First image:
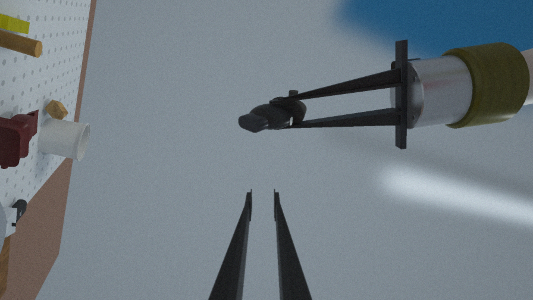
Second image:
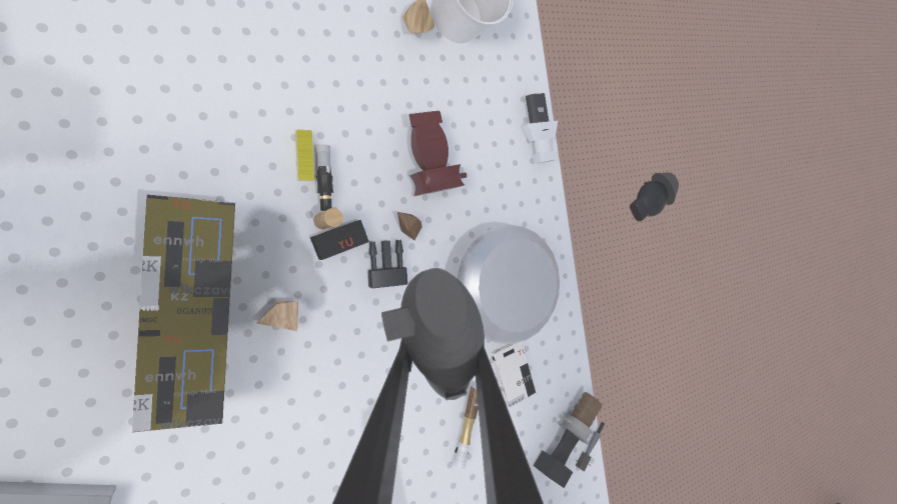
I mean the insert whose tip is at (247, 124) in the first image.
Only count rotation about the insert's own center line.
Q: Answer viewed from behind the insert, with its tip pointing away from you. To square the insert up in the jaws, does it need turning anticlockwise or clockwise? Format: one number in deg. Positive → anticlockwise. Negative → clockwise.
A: -14.2

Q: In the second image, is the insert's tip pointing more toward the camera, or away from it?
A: away

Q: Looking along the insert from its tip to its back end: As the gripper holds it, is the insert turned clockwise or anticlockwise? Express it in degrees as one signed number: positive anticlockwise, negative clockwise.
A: -14.2

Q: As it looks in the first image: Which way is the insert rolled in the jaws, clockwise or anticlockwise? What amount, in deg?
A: 14.2 deg clockwise

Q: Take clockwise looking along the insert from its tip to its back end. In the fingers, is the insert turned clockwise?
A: yes
